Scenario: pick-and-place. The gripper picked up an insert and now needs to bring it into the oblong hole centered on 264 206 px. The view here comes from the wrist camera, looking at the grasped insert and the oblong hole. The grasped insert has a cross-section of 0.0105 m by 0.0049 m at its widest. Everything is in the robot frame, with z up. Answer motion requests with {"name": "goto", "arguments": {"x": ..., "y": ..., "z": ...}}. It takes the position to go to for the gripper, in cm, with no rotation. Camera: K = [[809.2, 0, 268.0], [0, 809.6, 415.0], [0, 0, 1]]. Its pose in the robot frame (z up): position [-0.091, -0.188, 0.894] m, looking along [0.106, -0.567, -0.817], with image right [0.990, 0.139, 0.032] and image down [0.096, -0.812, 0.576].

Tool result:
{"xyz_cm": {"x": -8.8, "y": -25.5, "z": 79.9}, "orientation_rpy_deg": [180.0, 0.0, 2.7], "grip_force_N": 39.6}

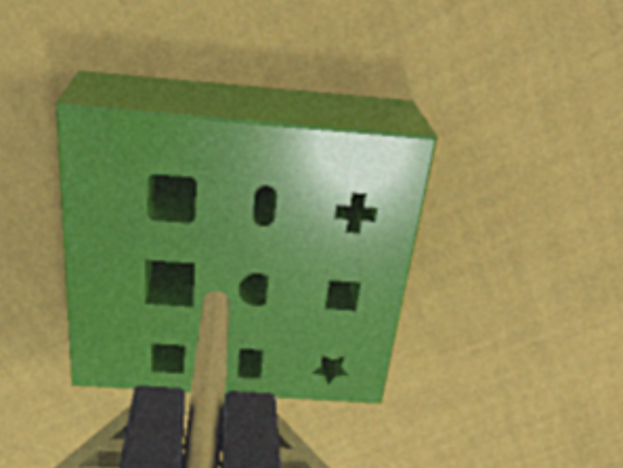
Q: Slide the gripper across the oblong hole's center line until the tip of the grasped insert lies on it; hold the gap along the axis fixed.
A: {"name": "goto", "arguments": {"x": -7.5, "y": -26.7, "z": 79.9}}
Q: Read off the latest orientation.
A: [180.0, 0.0, 2.7]
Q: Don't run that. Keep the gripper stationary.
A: {"name": "goto", "arguments": {"x": -8.8, "y": -25.5, "z": 79.9}}
